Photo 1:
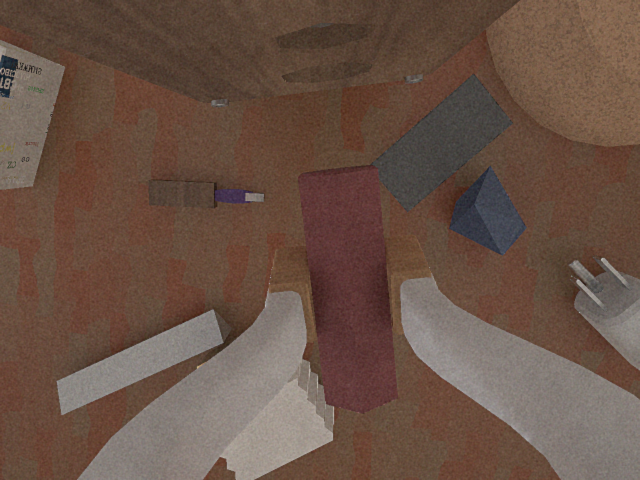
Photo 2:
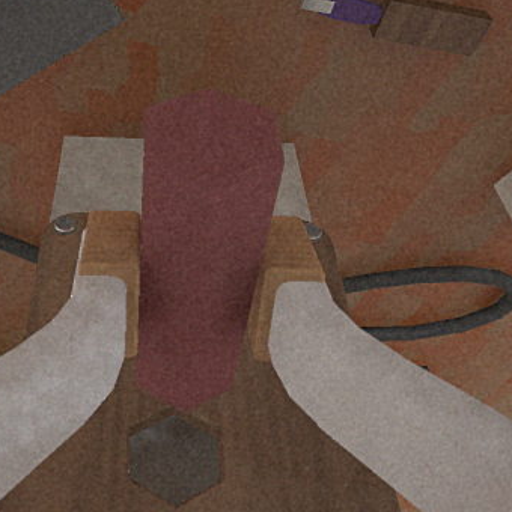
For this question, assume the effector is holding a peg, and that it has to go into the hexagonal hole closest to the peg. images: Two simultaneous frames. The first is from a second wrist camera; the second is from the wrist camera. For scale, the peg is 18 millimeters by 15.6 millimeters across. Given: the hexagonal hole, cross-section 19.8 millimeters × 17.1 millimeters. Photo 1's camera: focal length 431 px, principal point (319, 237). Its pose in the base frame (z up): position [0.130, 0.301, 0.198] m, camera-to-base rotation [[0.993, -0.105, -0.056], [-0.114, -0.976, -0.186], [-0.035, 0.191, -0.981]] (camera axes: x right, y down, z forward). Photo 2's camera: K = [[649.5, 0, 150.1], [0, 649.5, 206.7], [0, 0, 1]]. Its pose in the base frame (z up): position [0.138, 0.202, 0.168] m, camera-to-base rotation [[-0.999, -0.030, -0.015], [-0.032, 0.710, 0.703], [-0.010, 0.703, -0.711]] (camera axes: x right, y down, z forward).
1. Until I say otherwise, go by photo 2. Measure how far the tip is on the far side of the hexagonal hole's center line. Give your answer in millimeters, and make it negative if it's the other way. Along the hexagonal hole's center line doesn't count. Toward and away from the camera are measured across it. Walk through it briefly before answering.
Photo 2: tip at (182, 365), hexagonal hole at (175, 450)
Photo 1: tip at (337, 169), hexagonal hole at (323, 40)
Let g be the gap along the axis, d the offset away from photo 2's camera, and s the offset to the right in photo 2
s ≈ -0.5 mm
In photo 2 it looks 13.5 mm out along the axis: 0.42 g + 0.91 d = 13.5
In photo 1 it looks 24.1 mm out along the axis: 0.97 g + 0.23 d - 0.03 s = 24.1
Solving: g = 23.9 mm, d = 3.8 mm
Answer: 3.8
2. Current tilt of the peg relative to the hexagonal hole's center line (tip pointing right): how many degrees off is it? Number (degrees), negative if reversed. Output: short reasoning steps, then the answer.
Tip at (182, 365)
30 mm back along its center line: (198, 245)
If it were straight, that would be at (197, 245)
The difference has a component of 0.1 px right
At about 7.41 px/mm, that's 0.1 / 7.41 = 0.0 mm
Its back end leans asin(0.0 / 30) = 0° that way
Answer: 0
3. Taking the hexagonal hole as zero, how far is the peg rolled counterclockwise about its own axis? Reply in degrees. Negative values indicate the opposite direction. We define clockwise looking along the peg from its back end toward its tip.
0
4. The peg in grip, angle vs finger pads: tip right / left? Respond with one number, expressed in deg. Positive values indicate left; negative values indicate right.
0
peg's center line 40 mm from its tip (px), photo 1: (356, 351)
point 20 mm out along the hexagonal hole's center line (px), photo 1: (335, 150)
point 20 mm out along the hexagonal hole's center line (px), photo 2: (182, 397)
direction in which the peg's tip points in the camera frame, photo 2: [-0.03, 0.71, 0.70]
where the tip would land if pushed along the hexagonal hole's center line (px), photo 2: (174, 431)
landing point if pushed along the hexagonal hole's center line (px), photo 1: (324, 45)
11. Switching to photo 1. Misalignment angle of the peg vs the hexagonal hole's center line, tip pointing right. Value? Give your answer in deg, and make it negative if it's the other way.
0
